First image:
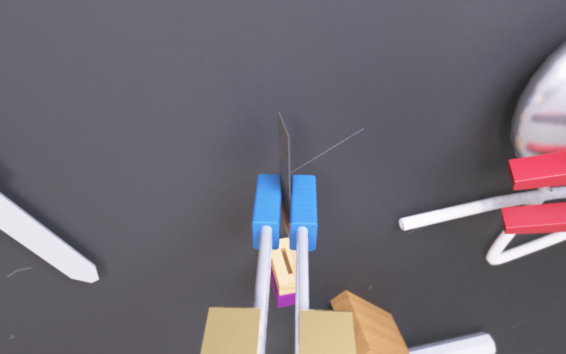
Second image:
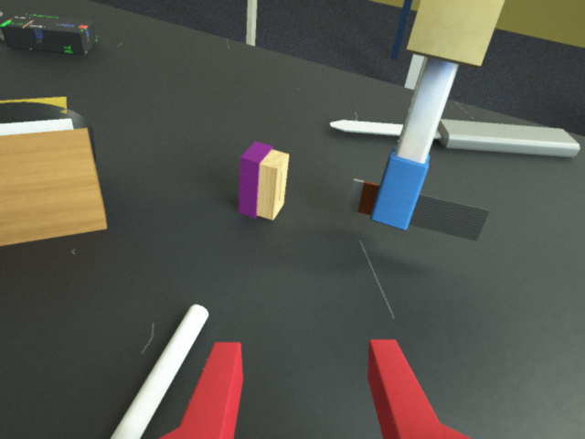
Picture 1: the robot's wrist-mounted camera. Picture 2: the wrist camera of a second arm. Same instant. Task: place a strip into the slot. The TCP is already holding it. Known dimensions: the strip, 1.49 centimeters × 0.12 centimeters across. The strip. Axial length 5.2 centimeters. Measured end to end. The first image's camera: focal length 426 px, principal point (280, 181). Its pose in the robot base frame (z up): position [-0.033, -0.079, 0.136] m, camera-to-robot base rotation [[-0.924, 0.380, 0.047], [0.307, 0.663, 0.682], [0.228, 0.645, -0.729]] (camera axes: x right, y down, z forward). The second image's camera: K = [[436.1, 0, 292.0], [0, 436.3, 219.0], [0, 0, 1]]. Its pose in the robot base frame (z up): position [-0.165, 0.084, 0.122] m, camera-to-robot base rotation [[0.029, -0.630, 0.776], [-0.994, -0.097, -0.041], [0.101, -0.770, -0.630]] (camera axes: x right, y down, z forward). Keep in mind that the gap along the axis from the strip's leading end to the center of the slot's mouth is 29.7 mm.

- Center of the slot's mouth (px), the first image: (286, 259)
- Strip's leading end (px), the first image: (286, 226)
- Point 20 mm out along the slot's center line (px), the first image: (286, 231)
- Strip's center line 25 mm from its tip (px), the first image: (285, 182)
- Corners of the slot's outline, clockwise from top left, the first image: (280, 247), (284, 246), (292, 272), (288, 273)
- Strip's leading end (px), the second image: (351, 194)
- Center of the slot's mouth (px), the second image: (280, 187)
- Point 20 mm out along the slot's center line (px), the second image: (325, 201)
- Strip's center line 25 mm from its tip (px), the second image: (412, 209)
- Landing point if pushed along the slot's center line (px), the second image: (283, 174)
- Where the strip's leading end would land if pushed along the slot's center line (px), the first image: (285, 270)

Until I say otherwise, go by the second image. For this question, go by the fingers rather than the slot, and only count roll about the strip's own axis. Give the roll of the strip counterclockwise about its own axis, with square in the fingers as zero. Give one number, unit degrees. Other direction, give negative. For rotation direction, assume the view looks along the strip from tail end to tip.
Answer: 15

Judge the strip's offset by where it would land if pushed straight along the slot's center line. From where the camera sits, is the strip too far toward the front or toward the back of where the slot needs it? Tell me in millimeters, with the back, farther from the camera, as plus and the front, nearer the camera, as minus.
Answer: -1.9 mm

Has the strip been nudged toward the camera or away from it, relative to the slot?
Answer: Toward it

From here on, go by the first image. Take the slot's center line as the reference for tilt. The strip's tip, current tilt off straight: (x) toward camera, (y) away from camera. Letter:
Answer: y
